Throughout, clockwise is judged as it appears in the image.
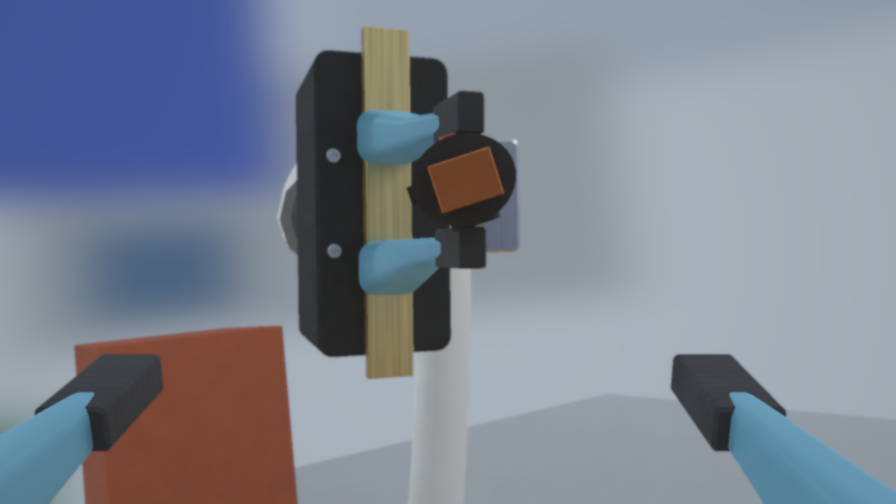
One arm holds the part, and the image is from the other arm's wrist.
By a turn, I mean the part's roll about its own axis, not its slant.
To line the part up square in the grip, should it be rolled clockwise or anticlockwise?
Clockwise

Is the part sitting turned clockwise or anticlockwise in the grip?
Anticlockwise
